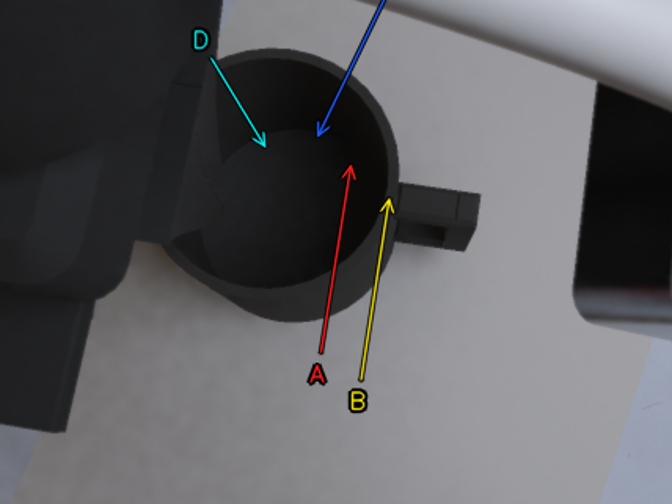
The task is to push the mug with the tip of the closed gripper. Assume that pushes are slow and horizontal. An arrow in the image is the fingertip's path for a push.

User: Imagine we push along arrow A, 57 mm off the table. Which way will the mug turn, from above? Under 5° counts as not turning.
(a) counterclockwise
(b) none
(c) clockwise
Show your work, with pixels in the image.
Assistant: The push goes from [320, 352] to [350, 166].
In the image, it goes mostly up.
The center of mass is at [301, 205]. Projected to the push's height, it's at [295, 190].
The push's line passes right of the center of mass.
Pushing up, right of the center of mass, turns it counterclockwise.
Answer: a
